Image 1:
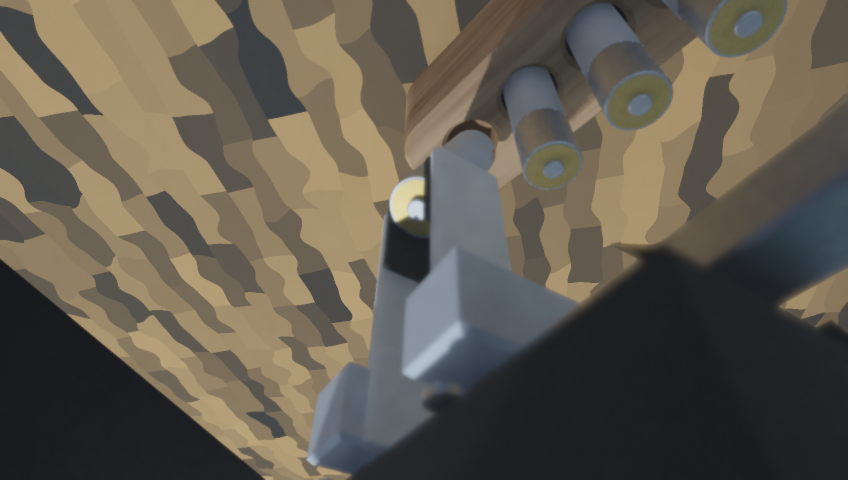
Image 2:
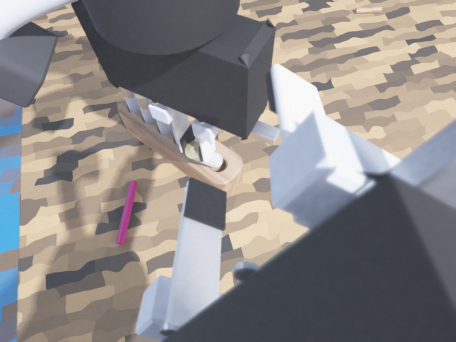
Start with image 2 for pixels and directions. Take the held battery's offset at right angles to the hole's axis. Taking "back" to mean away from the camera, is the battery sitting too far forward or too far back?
too far forward
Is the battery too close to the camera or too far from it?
Too close
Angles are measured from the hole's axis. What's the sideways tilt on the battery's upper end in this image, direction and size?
Left, 19.6°
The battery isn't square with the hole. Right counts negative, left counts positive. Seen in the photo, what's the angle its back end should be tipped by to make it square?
-19.6°
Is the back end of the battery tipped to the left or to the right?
left
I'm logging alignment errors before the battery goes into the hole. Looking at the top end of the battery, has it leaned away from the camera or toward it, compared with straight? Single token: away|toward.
toward
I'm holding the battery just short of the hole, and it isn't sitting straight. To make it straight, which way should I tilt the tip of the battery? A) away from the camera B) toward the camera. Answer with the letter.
B
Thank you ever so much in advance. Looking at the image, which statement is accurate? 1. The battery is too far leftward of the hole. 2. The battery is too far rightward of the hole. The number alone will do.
1
